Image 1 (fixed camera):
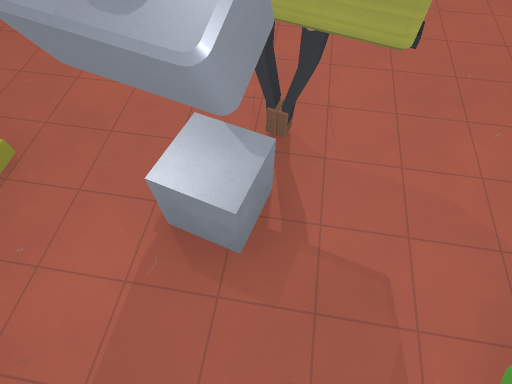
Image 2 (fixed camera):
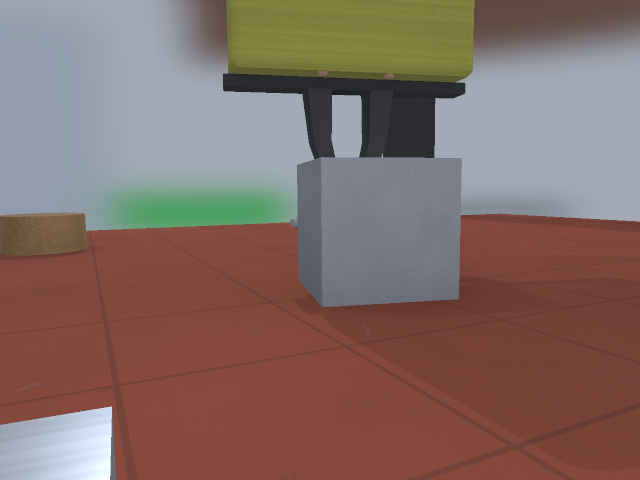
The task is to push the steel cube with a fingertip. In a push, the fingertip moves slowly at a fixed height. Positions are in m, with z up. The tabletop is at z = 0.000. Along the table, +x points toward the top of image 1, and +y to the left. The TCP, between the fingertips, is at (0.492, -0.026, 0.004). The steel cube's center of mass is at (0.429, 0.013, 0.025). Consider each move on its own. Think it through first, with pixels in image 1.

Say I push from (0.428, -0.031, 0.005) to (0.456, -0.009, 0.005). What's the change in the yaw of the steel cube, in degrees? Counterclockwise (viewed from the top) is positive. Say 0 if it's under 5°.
Center of mass: (217, 184)
Path: (289, 203) to (254, 167)
Looking along the push, its line passes 0.033 m right of the center of mass.
Pushing on the right turns it counterclockwise.
Answer: 41

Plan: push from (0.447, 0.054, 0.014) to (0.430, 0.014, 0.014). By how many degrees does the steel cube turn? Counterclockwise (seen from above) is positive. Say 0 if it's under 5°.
Center of mass: (217, 184)
Path: (155, 169) to (217, 193)
The line of the push goes through the center of mass.
That leaves almost no lever to turn it.
Answer: 0
